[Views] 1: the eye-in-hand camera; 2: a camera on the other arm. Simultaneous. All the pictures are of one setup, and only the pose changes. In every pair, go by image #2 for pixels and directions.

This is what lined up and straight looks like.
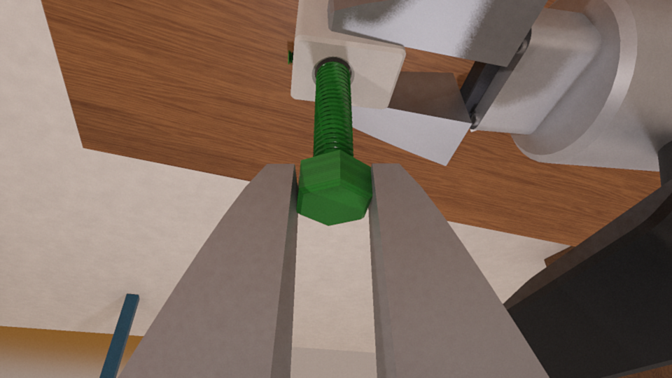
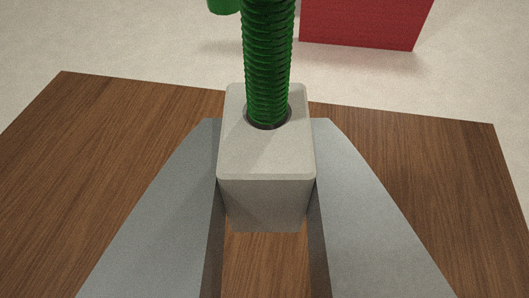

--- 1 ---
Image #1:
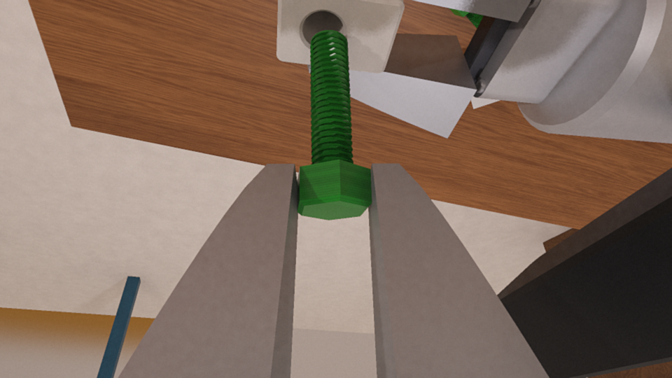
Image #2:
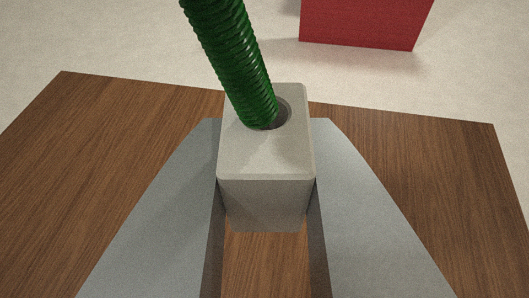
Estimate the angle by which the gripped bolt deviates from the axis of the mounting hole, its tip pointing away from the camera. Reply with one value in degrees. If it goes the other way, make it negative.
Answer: 4
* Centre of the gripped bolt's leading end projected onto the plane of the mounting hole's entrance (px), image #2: (259, 116)
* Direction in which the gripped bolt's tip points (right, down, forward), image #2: [0.25, 0.52, 0.81]
